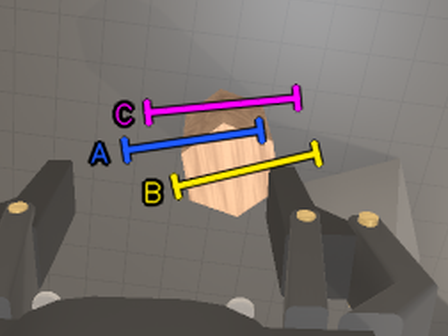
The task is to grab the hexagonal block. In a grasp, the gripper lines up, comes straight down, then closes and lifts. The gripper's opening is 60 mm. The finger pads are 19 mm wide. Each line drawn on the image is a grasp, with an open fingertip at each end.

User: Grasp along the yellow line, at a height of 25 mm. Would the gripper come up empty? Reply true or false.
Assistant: false
